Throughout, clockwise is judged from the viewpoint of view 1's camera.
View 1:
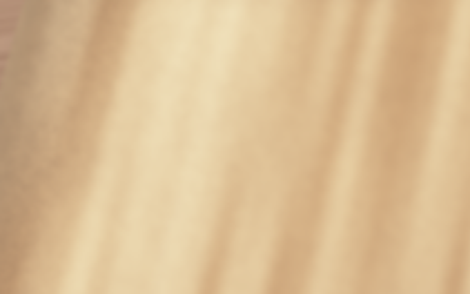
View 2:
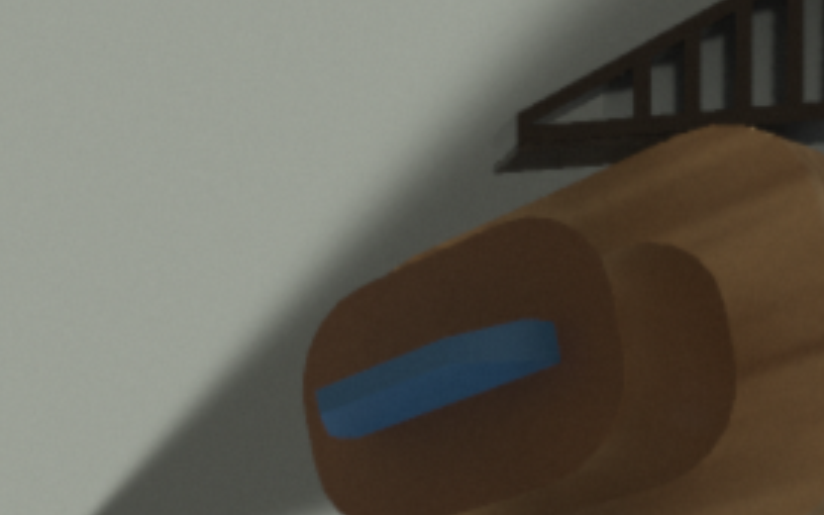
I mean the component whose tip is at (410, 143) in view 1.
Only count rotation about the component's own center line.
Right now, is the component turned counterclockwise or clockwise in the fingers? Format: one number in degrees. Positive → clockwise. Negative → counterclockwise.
+10.2

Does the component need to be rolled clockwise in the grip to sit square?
no

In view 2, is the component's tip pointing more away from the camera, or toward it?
toward

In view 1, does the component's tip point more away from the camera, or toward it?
away
